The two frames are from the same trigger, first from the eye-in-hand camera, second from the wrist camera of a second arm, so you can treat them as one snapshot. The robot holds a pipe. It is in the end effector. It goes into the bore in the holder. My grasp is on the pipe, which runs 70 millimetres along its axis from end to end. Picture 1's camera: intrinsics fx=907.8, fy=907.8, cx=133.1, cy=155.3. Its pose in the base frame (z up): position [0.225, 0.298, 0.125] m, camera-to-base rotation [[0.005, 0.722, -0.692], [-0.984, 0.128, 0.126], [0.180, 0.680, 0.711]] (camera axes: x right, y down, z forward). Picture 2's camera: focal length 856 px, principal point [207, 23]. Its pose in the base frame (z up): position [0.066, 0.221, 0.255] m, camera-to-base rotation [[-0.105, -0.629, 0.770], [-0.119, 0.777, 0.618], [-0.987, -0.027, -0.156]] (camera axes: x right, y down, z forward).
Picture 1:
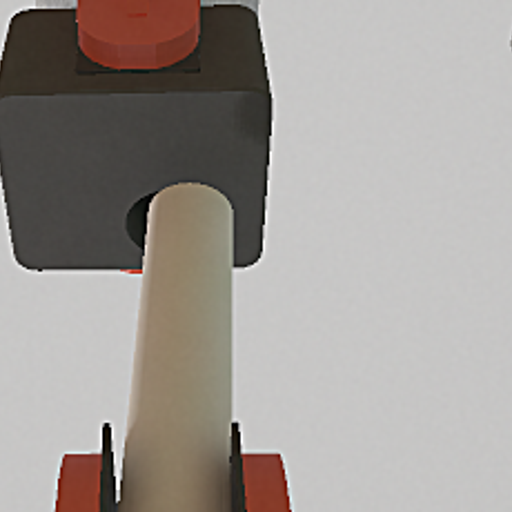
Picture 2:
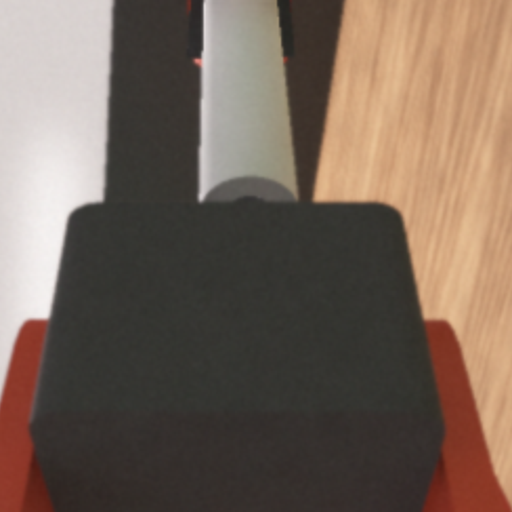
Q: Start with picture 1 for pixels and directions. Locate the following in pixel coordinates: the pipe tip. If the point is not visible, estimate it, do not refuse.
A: [190, 214]
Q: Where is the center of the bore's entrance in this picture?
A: [171, 224]
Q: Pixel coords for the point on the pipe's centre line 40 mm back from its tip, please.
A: [178, 444]
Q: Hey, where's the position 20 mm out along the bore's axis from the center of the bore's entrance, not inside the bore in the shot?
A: [173, 315]
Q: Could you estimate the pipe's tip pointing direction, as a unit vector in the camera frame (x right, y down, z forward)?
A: [0.08, -0.64, 0.76]
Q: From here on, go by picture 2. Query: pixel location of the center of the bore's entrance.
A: [170, 281]
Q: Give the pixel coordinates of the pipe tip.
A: [249, 212]
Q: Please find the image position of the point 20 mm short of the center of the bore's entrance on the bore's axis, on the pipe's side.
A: [177, 161]
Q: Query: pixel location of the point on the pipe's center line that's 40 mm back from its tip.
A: [241, 34]
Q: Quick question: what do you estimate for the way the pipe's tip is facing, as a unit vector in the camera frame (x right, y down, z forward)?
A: [-0.01, 0.57, -0.82]
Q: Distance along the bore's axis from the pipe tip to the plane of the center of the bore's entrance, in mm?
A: 8 mm
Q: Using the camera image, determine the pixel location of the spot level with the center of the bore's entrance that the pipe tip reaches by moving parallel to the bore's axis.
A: [250, 266]
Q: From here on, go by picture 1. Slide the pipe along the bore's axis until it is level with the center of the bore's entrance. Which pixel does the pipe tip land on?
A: [188, 178]
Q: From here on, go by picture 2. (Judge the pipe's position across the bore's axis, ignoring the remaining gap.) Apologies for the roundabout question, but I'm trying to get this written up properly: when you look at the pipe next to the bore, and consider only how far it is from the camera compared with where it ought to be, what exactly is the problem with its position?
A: It's too close to the camera
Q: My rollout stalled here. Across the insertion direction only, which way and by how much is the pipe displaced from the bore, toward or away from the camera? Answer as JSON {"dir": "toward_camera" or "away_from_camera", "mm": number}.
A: {"dir": "toward_camera", "mm": 3}
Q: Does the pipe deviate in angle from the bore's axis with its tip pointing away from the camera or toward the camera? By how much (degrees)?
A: toward, 4 degrees
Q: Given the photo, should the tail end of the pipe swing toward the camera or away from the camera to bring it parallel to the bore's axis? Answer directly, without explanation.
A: toward
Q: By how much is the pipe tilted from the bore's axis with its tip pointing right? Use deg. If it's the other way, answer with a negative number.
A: 0
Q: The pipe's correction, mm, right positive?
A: -10 mm
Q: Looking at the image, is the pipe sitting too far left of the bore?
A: No
